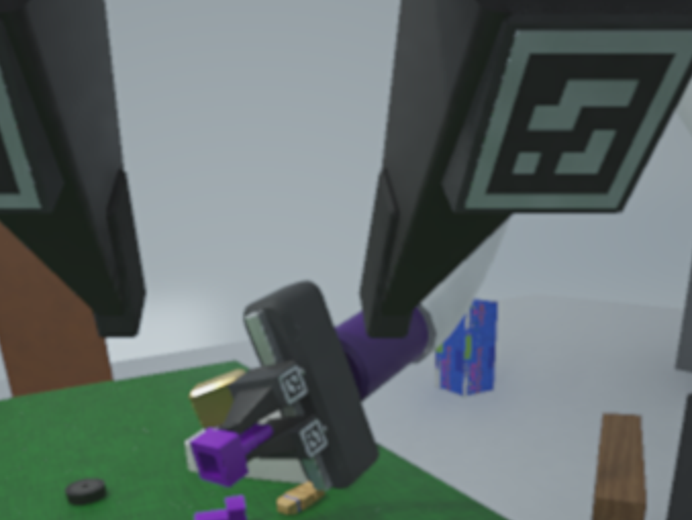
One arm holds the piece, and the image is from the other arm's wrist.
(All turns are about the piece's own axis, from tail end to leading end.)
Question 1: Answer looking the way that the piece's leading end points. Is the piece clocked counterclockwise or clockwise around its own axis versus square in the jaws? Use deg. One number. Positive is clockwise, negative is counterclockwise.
-12.2

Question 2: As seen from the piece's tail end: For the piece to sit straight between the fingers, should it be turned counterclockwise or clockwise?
Clockwise
